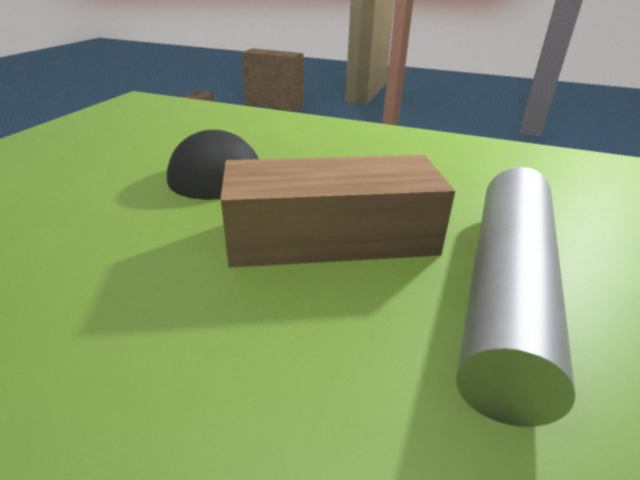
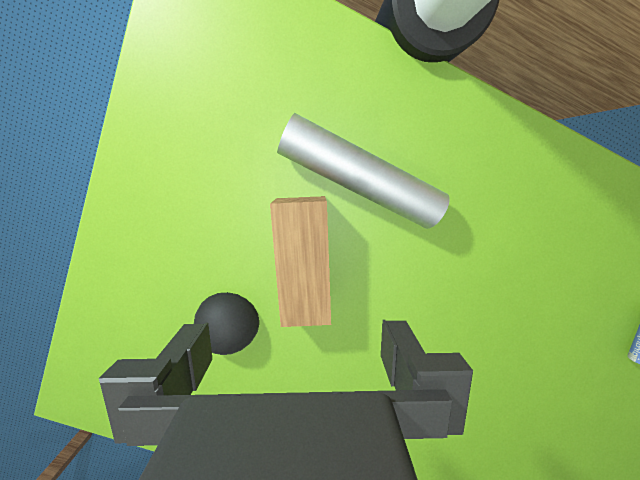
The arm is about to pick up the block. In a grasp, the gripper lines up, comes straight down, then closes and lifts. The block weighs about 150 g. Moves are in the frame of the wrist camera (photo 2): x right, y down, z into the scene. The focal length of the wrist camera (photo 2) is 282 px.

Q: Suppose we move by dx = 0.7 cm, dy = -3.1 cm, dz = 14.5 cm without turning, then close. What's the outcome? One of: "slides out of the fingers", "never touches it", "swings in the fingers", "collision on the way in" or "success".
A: success
